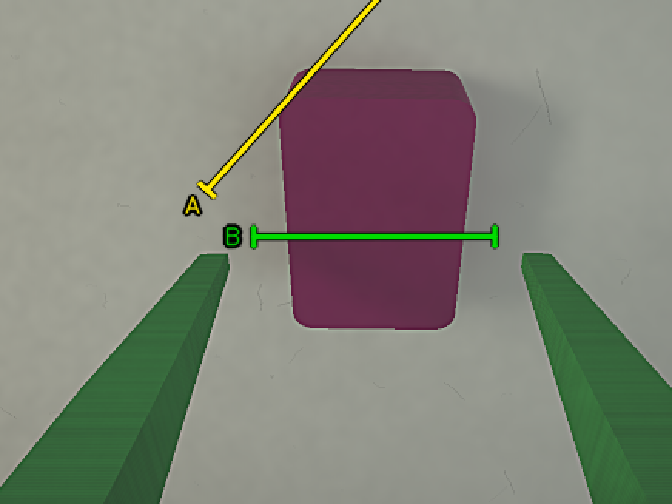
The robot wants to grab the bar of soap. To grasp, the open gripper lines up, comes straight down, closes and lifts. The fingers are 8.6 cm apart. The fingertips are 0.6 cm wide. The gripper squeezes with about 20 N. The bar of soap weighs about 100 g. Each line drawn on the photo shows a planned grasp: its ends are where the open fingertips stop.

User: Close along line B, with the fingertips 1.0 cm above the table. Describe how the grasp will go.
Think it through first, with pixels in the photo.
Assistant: Open fingertips: (253, 236) and (494, 236)
Way in: clear.
The fingers overlap it by 1.5 cm from their tips.
Width at the pads: 5.6 cm
Once gripped, the pads press on it head-on.
Weight: about 100 g
Center of mass: (375, 205), 1.5 cm horizontally from the middle of where it's gripped
The pads can hold that.
Answer: It's held firmly, and lifts cleanly.
